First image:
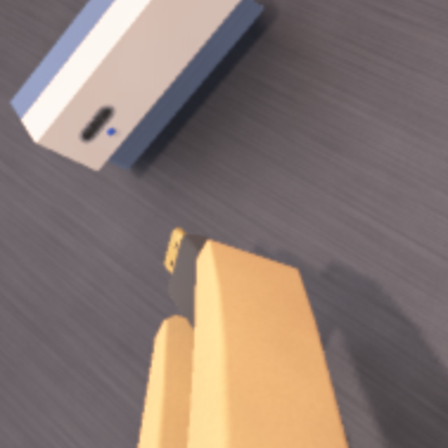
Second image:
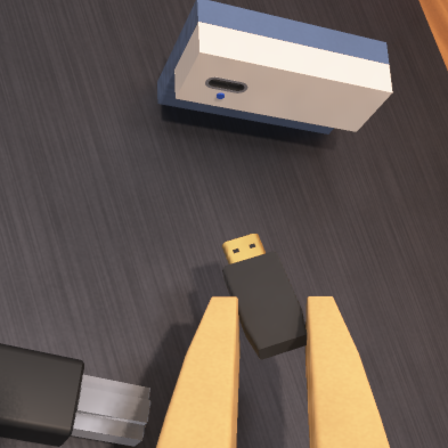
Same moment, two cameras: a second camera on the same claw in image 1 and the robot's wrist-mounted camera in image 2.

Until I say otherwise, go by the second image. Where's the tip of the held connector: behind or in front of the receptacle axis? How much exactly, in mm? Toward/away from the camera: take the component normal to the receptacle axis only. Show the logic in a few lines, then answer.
The second image: tip at x=239, y=240, receptacle at x=226, y=85
The first image: tip at x=174, y=247, receptacle at x=97, y=124
Let g be the gap along the axis, d the offset away from the second image's camera, and s the offset to the right in the second image
s ≈ 1.1 mm
In the second image it looks 32.2 mm out along the axis: 0.82 g + 0.57 d = 32.2
In the first image it looks -1.3 mm across the axis (right is positive): 0.69 d + 0.73 s = -1.3
Solving: g = 41.4 mm, d = -3.0 mm
Final answer: 3.0 mm in front
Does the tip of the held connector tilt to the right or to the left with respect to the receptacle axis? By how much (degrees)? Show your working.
Tip at x=239, y=240
20 mm back along its center line: x=269, y=313
If it were straight, that would be at x=244, y=328
The difference has a component of 25.4 px to the right
At about 4.87 px/mm, that's 25.4 / 4.87 = 5.2 mm
Its rear end leans asin(5.2 / 20) = 15° that way, so its tip points to the left
Final answer: 15° left
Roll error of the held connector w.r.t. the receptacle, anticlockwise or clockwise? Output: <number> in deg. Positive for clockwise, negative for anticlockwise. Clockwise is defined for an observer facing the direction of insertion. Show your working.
Across its tip, its midline runs from x=221, y=245 to x=257, y=234
Matched to the receptacle, that would run from x=222, y=240 to x=257, y=239
So it's rolled about 23° anticlockwise
Final answer: -23
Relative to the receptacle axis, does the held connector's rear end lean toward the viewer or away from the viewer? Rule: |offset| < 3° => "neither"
toward
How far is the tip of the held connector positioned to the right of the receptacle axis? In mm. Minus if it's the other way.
1.1
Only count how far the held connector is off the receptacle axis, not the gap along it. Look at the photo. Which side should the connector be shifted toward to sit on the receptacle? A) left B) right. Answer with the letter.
A
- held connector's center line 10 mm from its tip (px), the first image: x=192, y=271
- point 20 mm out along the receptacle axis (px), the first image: x=137, y=182
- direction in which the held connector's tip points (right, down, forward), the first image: [-0.37, -0.47, 0.80]
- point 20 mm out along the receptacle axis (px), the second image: x=230, y=160
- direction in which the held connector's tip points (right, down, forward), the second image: [-0.33, -0.79, 0.51]
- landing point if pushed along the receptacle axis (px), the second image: x=230, y=77
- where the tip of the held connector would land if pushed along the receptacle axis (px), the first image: x=86, y=119
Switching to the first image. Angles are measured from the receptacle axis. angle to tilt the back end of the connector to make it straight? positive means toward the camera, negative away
-21°
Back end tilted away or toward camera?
toward
